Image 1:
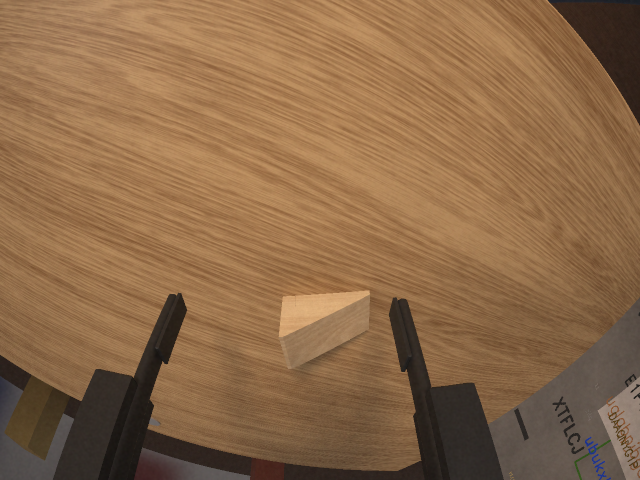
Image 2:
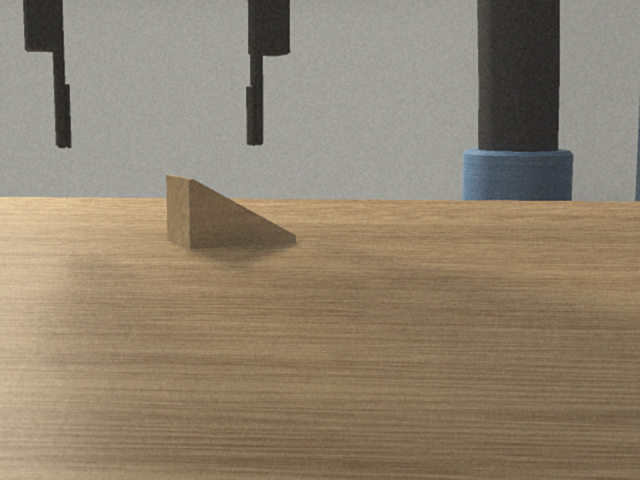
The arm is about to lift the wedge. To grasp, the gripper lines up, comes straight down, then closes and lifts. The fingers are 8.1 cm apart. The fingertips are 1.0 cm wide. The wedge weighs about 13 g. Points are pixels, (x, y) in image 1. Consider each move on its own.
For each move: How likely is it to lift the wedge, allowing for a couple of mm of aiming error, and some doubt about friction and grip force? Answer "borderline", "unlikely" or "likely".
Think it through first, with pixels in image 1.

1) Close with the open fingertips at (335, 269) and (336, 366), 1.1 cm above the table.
Way in: clear.
The fingers overlap it by 0.6 cm from their tips.
Width at the pads: 2.8 cm
Once gripped, the pads press on it head-on.
Weight: about 13 g
Center of mass: (316, 325), 1.0 cm horizontally from the middle of where it's gripped
The pads can hold that.
Answer: likely

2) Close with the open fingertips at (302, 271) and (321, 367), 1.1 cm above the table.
Way in: clear.
The fingers overlap it by 1.2 cm from their tips.
Width at the pads: 2.8 cm
Once gripped, the pads press on it head-on.
Weight: about 13 g
Center of mass: (316, 325), 0.2 cm horizontally from the middle of where it's gripped
The pads can hold that.
Answer: likely
